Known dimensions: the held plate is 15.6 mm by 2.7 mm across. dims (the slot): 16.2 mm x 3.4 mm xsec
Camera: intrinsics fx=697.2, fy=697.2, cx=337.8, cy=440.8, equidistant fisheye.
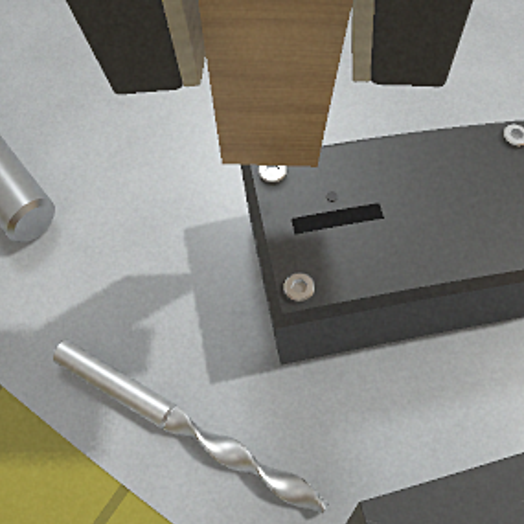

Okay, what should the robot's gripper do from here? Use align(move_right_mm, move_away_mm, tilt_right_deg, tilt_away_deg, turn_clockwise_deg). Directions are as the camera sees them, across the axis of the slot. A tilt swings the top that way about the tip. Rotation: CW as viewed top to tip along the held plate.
align(11.3, -4.8, -4, 12, -13)
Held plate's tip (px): (270, 158)
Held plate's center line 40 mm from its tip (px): (274, 27)
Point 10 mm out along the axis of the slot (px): (339, 189)
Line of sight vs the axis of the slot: 29 deg
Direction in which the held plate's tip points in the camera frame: [-0.10, -0.01, 0.99]
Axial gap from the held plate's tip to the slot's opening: 12.8 mm
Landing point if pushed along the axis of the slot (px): (273, 197)
